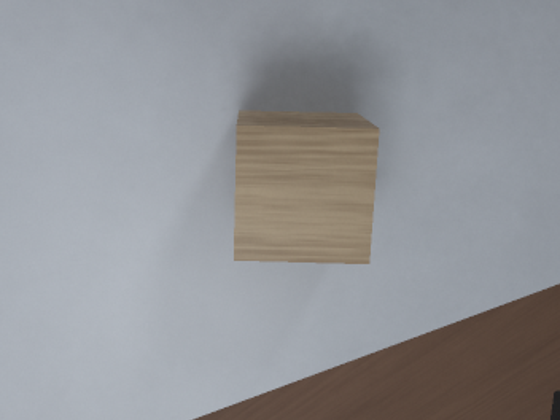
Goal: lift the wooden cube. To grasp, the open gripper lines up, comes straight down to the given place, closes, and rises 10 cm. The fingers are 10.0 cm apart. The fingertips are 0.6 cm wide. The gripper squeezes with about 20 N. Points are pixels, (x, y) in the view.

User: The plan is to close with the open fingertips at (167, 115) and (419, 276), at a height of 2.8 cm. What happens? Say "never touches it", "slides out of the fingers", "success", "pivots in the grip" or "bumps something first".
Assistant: success
